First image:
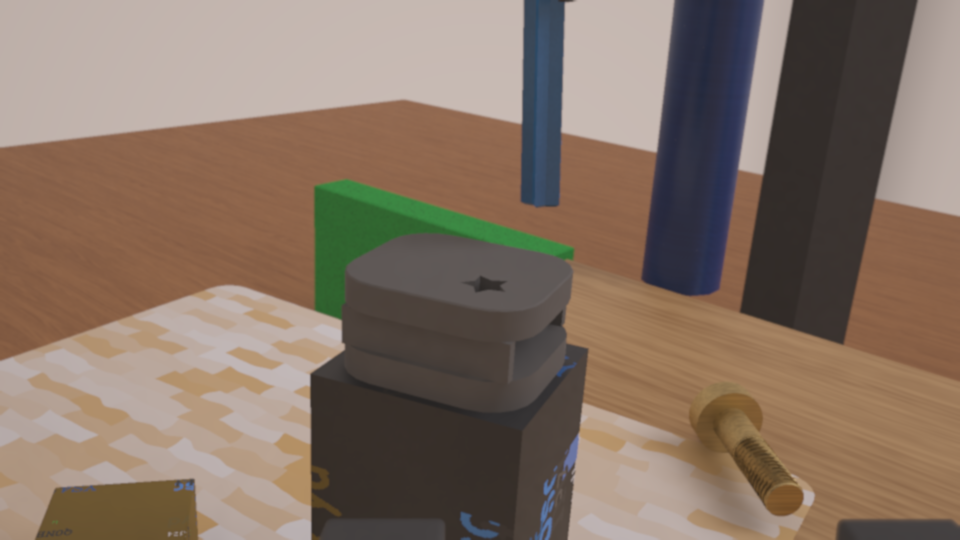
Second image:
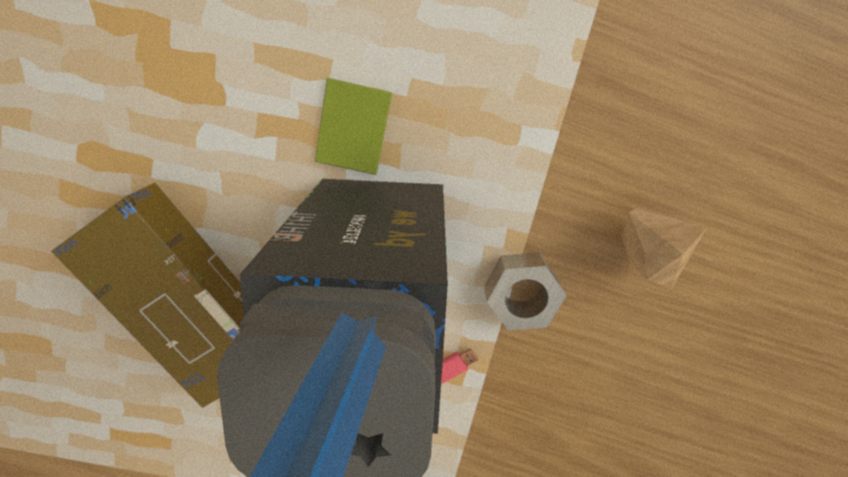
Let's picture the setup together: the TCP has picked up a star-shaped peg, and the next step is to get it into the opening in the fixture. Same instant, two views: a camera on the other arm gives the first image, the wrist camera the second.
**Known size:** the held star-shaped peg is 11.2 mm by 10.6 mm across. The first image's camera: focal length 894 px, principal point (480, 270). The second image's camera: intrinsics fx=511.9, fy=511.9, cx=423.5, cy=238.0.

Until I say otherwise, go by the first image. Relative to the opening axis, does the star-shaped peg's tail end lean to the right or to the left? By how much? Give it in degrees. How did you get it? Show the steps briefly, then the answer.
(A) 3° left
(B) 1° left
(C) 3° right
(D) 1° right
Tip at (541, 204)
50 mm back along its center line: (546, 14)
If it were straight, that would be at (558, 14)
The difference has a component of 11.5 px to the left
At about 3.92 px/mm, that's 11.5 / 3.92 = 2.9 mm
Its tail end leans asin(2.9 / 50) = 3° that way, so its tip points to the right
So: A
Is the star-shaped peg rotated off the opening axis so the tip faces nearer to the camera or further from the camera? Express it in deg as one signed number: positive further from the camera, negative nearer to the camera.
-4
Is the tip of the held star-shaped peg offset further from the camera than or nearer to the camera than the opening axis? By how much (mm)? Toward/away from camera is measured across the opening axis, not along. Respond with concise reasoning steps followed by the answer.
The first image: tip at (541, 204), opening at (485, 284)
The second image: tip at (359, 333), opening at (368, 448)
Let g be the gap along the axis, d the offset away from the first image's camera, and s the offset to the right in the first image
s ≈ 12.7 mm
In the first image it looks 22.7 mm out along the axis: 0.93 g + 0.35 d - 0.01 s = 22.7
In the second image it looks -20.6 mm out along the axis: 0.69 g - 0.64 d - 0.33 s = -20.6
Solving: g = 10.6 mm, d = 37.1 mm
So: 37.1 mm further
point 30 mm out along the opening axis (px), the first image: (493, 161)
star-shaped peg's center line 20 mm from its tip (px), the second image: (332, 393)
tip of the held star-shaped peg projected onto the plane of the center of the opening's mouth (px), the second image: (366, 308)
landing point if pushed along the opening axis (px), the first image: (538, 241)
